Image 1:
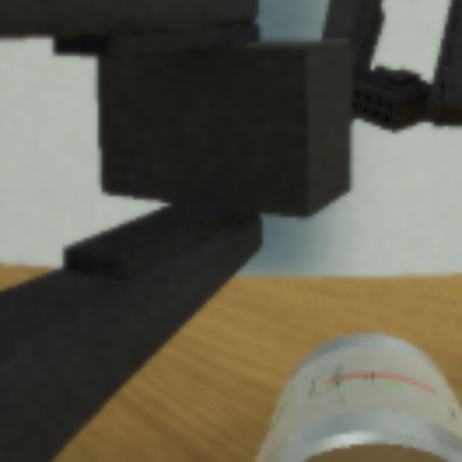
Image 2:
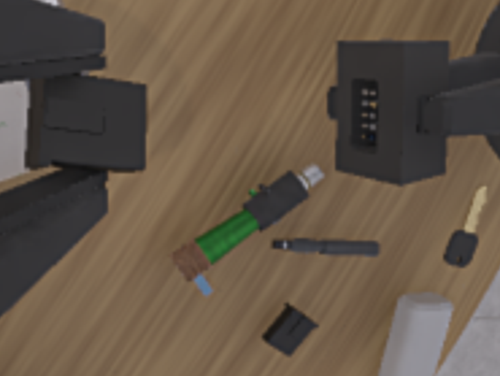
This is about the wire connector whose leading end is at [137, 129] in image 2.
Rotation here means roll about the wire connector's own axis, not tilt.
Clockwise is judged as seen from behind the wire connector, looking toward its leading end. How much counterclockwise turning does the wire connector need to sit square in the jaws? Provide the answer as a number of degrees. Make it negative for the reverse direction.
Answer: -16.1

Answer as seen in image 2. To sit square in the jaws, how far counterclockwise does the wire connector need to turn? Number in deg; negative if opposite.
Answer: -16.1

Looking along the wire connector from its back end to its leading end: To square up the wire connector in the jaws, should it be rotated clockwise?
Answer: Yes

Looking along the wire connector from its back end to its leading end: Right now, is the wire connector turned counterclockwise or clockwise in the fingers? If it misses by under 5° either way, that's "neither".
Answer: Counterclockwise
